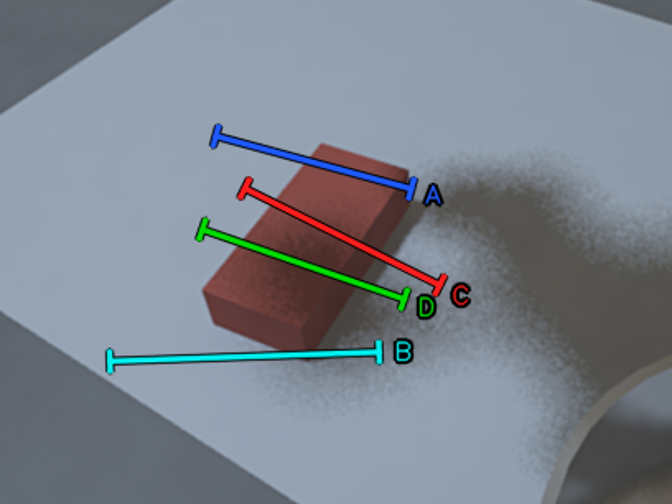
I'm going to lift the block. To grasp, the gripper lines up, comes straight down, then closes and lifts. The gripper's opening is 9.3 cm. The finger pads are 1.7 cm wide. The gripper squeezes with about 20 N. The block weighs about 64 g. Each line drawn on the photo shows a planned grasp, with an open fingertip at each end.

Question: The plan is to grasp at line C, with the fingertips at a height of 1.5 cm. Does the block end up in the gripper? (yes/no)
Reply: yes
